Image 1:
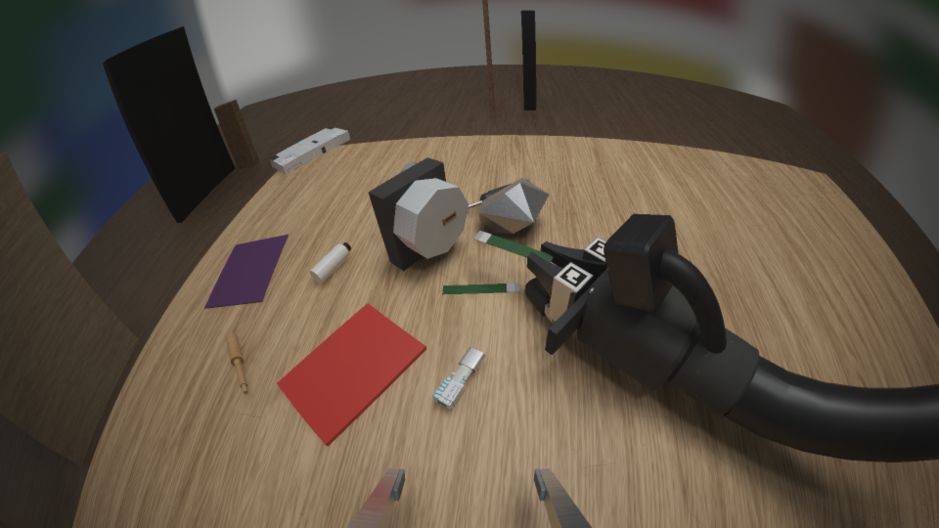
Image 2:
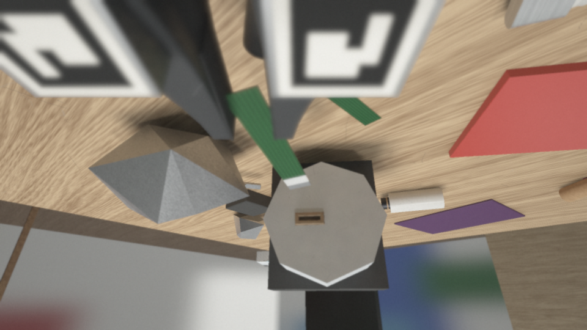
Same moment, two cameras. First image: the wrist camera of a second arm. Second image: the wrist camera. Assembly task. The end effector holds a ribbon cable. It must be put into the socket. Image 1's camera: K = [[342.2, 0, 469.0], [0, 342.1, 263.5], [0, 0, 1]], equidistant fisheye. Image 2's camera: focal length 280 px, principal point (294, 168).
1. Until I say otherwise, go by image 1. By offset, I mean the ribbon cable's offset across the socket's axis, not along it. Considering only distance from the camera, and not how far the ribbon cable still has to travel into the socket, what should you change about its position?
Move it closer to the camera

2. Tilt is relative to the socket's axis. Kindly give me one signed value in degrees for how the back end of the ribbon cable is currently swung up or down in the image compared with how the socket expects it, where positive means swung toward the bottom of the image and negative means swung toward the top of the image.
-6°

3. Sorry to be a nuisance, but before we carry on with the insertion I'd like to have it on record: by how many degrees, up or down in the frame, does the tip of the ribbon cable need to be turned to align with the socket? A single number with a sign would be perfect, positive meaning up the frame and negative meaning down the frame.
+6°

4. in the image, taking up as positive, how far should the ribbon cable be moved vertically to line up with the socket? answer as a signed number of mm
+2.7 mm

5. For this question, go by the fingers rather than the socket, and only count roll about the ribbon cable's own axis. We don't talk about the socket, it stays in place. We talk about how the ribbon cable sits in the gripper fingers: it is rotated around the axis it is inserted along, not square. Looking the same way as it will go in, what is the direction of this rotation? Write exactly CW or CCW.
CCW

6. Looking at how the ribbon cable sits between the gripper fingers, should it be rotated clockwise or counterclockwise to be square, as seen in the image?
Clockwise

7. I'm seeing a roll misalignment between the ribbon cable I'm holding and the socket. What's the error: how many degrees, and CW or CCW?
7° CCW

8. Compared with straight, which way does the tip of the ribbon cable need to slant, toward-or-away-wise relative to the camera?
Away from the camera
